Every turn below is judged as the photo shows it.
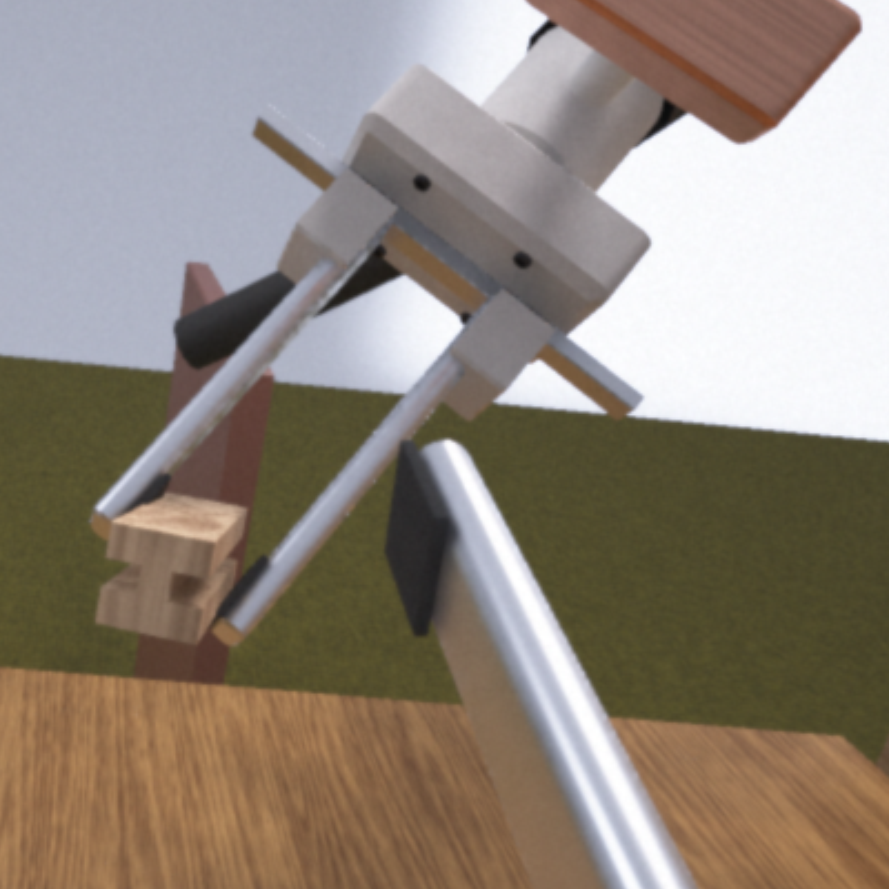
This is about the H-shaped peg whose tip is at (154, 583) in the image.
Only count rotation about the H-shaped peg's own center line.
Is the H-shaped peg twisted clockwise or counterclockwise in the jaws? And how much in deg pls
counterclockwise, 29 deg
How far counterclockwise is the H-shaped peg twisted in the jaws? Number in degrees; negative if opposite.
29
